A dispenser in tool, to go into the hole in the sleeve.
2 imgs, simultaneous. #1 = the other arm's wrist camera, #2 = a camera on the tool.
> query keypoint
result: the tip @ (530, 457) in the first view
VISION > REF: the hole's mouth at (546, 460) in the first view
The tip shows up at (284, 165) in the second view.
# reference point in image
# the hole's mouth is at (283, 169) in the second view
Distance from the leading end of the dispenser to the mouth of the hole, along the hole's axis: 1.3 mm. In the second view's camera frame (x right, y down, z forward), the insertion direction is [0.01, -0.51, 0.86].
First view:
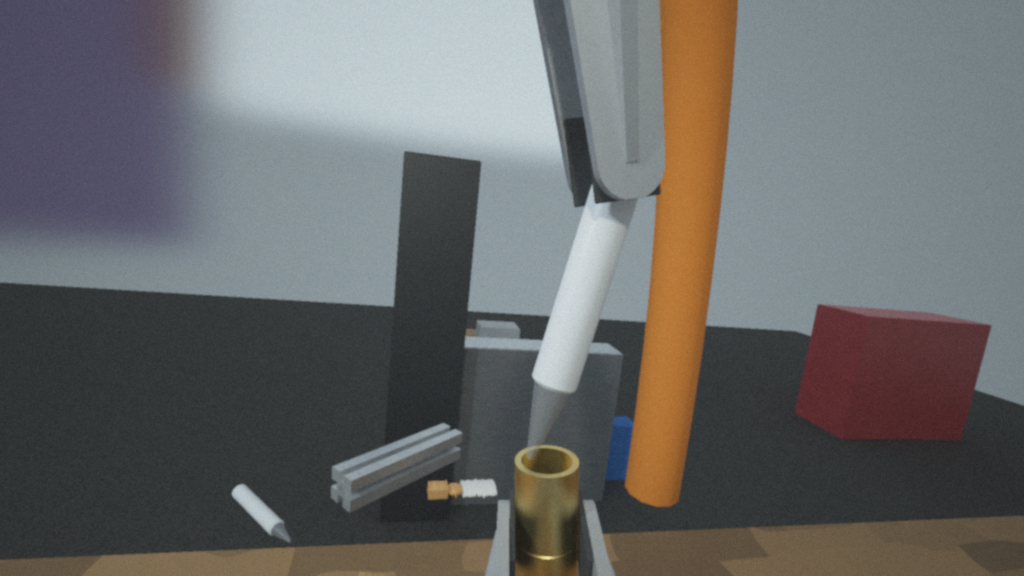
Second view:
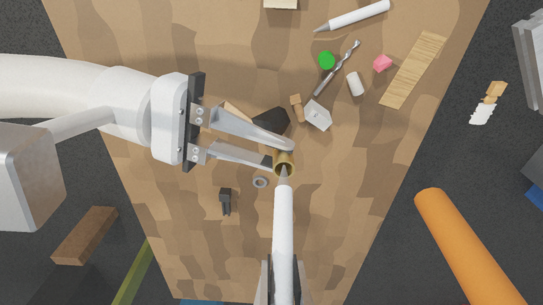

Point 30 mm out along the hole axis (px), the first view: (548, 350)
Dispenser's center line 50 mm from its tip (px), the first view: (588, 275)
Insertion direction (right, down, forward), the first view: [0.00, 0.99, 0.14]
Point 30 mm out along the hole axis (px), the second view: (285, 196)
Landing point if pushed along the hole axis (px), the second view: (284, 164)
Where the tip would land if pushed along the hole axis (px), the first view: (530, 462)

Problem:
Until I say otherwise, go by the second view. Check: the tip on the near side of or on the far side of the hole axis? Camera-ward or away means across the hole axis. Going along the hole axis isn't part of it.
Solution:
Near side

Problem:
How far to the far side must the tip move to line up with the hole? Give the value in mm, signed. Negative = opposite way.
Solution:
4.6

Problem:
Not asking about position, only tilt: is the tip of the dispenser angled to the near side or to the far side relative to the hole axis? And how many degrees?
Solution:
Near side, 16.4°
